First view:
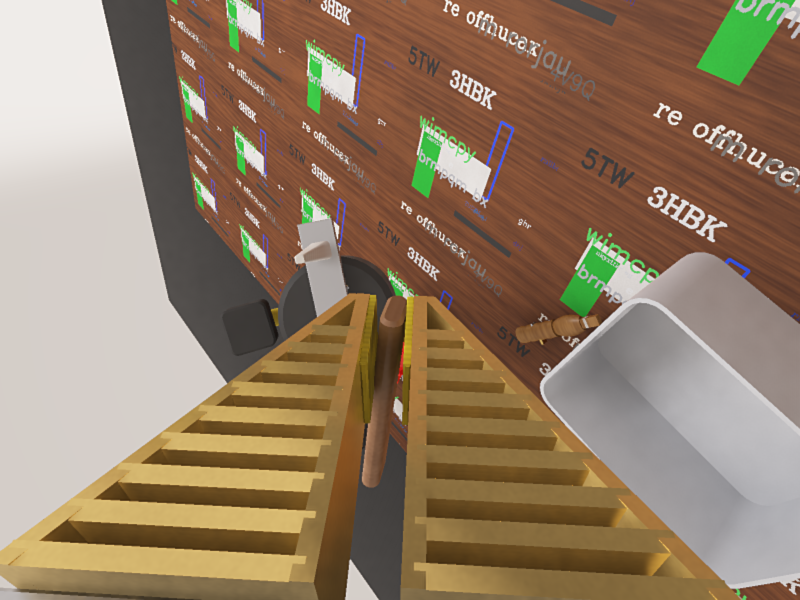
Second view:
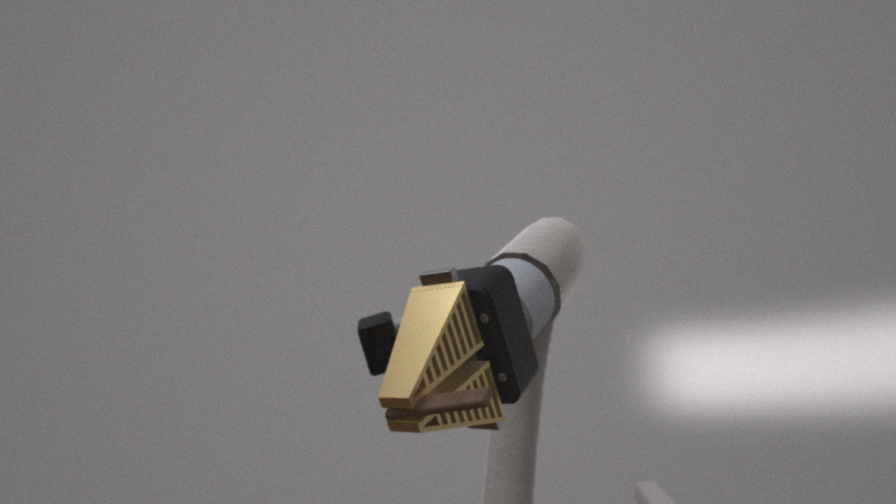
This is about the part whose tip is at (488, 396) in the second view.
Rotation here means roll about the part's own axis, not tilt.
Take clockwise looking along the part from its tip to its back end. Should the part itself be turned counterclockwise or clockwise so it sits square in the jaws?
clockwise
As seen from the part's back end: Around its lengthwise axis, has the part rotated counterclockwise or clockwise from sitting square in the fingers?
clockwise
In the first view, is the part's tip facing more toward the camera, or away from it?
away
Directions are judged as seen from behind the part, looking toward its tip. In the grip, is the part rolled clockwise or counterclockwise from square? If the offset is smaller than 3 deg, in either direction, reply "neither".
clockwise
